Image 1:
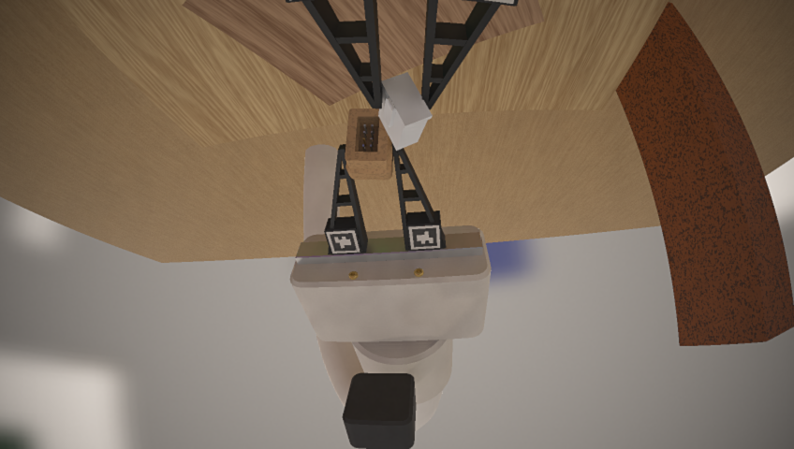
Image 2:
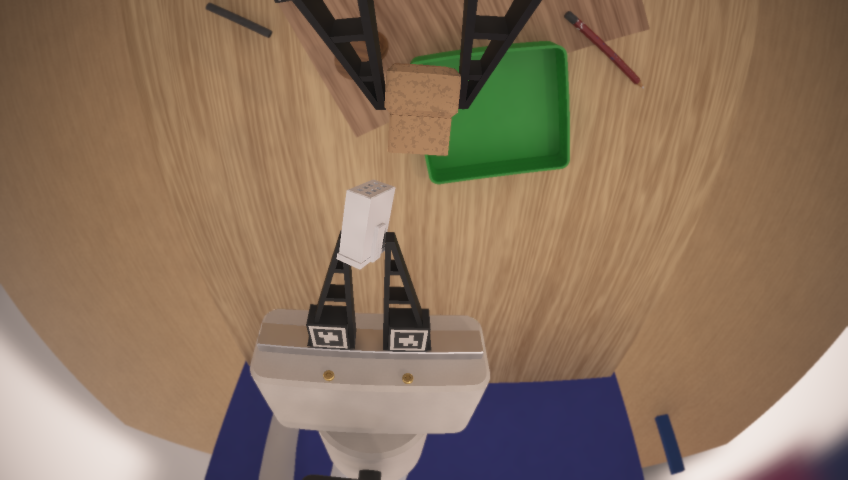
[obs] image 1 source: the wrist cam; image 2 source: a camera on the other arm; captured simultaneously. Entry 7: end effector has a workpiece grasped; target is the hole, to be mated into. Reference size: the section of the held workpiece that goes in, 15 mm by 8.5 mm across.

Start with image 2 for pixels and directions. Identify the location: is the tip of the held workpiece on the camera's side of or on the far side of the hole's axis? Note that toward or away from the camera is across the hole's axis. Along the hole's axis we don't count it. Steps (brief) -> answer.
Image 2: tip at (372, 187), hole at (416, 144)
Image 1: tip at (397, 128), hole at (367, 133)
Let g be the gap along the axis, d the offset away from image 2's camera, and s the offset to the right in image 2
s ≈ -12.6 mm
In image 2 it looks 14.1 mm out along the axis: 0.97 g - 0.23 d - 0.01 s = 14.1
In image 1 it looks -0.9 mm out along the axis: 0.41 g + 0.88 d + 0.25 s = -0.9
Solving: g = 13.5 mm, d = -3.7 mm
Answer: Camera's side

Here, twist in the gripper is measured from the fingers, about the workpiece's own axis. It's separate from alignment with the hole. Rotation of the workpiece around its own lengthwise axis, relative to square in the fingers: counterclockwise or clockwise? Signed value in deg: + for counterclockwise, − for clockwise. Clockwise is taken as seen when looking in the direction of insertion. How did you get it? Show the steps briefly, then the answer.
Across its tip, its midline runs from (360, 183) to (384, 192)
Square in the fingers, that would run from (358, 185) to (385, 190)
So it's rolled about 28° counterclockwise
Answer: 28

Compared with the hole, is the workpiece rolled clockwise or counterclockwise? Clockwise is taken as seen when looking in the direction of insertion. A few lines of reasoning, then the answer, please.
Across its tip, its midline runs from (360, 183) to (384, 192)
Matched to the hole, that would run from (358, 185) to (385, 190)
So it's rolled about 28° counterclockwise
Answer: Counterclockwise

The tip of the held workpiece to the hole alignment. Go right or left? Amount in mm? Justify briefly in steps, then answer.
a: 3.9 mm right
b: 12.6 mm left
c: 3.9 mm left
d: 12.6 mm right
Tip at (372, 187), hole at (416, 144)
Gap along the axis ≈ 13.4 mm
Pushed straight in, it lands at (373, 145)
Its miss has a component of 42.5 px left
Scale that way ≈ 3.37 px/mm
Offset = 42.5 / 3.37 = 12.6 mm
Answer: d

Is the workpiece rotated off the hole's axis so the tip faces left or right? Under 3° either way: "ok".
Right

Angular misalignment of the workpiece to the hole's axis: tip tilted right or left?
Right
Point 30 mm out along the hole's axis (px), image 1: (358, 97)
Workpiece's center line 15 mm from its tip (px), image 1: (402, 110)
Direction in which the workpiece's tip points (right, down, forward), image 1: [-0.11, 0.13, 0.99]
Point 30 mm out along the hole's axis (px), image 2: (409, 232)
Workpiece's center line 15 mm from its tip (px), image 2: (365, 231)
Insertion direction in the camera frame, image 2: [0.08, -0.88, -0.47]
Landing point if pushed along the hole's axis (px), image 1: (398, 142)

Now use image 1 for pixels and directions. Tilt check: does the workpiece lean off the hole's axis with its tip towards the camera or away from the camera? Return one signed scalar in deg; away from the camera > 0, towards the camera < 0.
2
